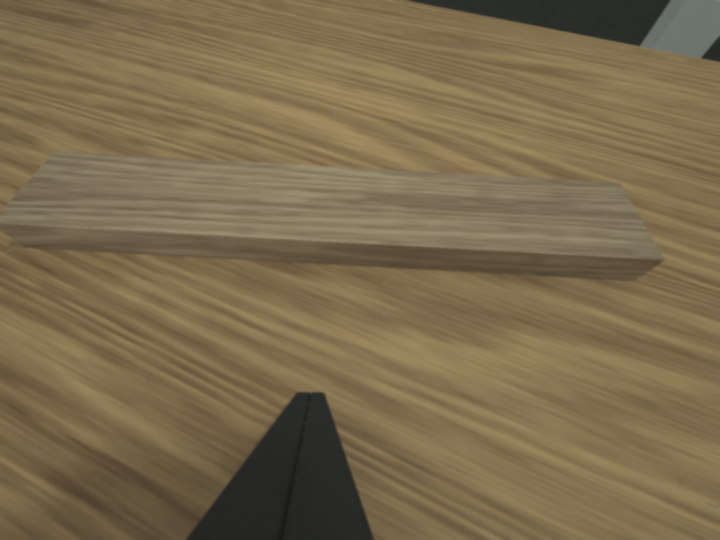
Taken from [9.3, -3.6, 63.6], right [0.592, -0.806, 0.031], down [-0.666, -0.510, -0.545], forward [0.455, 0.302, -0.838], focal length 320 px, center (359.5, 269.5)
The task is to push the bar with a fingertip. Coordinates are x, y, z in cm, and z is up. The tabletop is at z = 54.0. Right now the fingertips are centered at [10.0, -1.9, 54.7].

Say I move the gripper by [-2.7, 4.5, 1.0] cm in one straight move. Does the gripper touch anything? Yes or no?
No

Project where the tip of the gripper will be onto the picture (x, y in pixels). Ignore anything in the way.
[89, 374]
